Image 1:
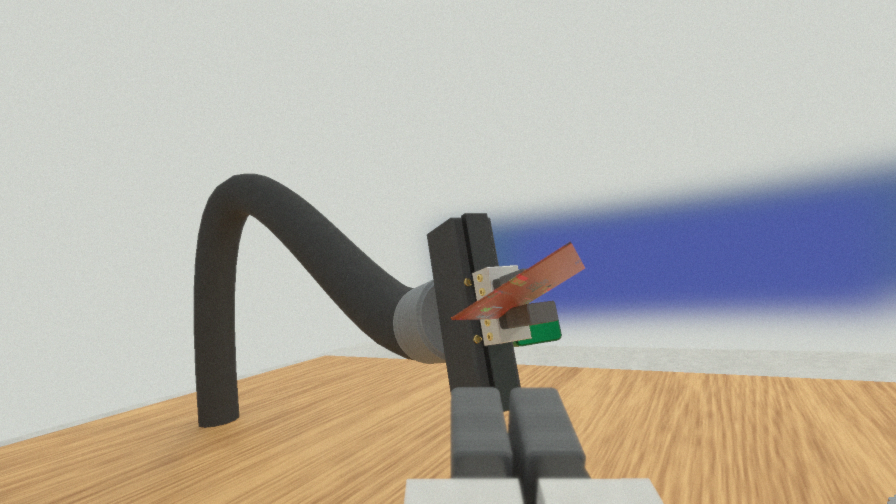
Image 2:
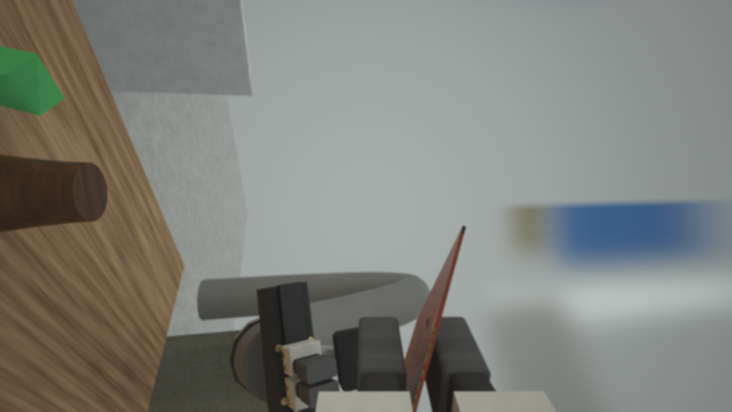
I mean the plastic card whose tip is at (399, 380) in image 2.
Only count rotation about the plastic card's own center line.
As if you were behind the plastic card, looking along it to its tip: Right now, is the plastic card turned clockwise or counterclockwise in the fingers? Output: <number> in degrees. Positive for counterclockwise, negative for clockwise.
-21.3

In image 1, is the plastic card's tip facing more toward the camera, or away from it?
toward
